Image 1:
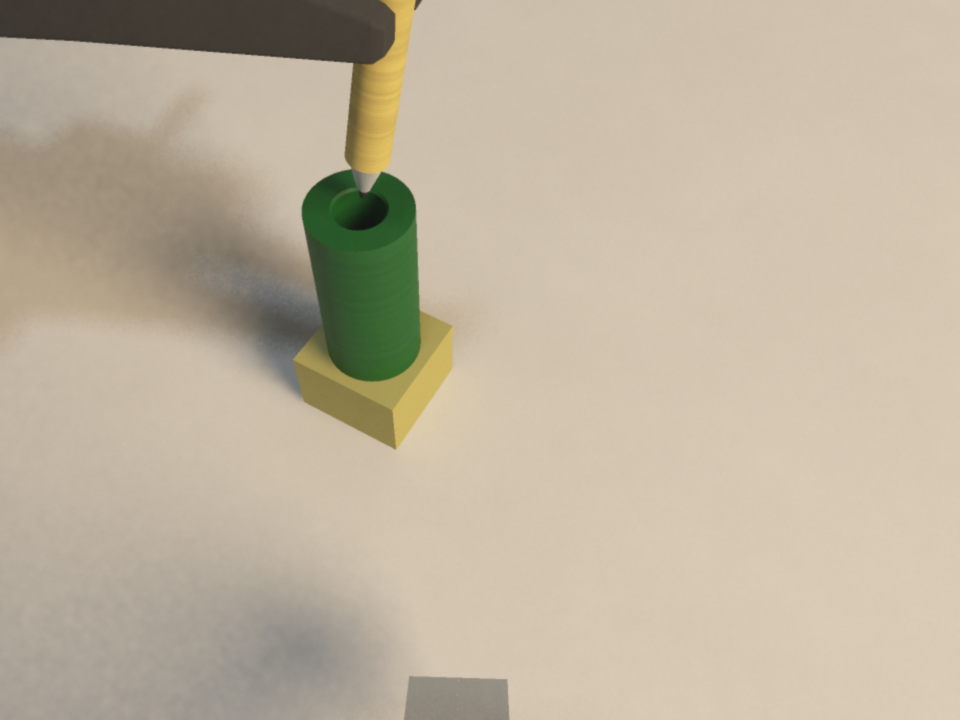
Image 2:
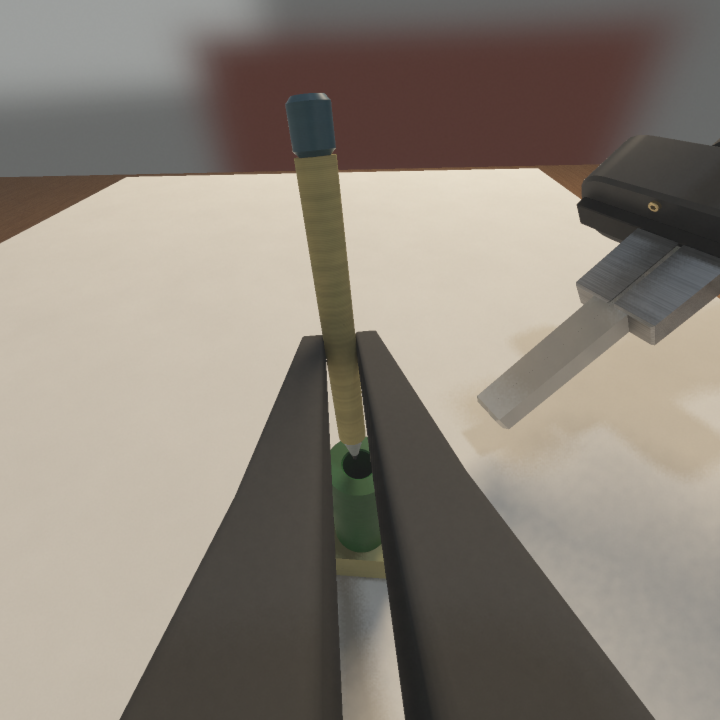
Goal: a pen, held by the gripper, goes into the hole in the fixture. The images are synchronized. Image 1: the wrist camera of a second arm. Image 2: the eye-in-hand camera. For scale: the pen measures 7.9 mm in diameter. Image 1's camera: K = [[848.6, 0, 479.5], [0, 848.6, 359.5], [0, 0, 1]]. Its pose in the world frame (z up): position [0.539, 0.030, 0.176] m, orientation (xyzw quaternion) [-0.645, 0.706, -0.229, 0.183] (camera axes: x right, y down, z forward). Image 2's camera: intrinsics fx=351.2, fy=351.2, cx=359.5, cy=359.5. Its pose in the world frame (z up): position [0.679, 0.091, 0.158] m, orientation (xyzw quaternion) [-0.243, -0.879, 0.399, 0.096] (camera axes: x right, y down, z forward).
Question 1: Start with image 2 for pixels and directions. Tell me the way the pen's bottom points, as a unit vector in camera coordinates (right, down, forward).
[0.08, 0.84, 0.54]
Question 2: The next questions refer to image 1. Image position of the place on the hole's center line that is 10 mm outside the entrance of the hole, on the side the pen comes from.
(354, 168)
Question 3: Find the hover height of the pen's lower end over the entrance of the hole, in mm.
2
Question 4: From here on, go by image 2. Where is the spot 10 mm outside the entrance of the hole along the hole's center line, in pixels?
(357, 444)
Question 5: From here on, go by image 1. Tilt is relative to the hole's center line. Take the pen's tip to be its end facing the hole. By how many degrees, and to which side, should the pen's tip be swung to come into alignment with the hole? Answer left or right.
9 degrees, right
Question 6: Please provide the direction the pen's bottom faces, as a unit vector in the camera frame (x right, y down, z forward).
[-0.20, 0.54, 0.82]
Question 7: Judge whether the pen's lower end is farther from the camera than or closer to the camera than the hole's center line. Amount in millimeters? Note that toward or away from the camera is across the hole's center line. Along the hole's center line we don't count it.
1 mm farther
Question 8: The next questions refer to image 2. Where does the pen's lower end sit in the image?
(355, 458)
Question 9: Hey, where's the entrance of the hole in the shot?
(358, 463)
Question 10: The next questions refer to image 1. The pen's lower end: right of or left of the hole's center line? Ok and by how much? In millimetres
1 mm right
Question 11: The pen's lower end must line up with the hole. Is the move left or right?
Left
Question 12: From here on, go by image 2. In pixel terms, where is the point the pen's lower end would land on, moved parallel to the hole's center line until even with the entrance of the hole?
(355, 462)
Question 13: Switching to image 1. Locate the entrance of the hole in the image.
(359, 208)
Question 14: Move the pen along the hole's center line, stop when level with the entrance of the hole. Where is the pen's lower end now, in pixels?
(363, 205)
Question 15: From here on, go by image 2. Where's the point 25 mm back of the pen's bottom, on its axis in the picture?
(346, 395)
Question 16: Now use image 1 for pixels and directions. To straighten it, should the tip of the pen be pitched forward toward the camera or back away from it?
The tip should be pitched forward toward the camera.
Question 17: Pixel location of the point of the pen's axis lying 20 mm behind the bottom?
(373, 112)
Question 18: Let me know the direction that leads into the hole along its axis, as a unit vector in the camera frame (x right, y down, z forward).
[-0.04, 0.56, 0.83]
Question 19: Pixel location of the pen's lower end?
(362, 197)
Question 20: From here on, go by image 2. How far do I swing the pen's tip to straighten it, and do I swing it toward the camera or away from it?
9°, away from the camera
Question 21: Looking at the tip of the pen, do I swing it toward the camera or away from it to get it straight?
Away
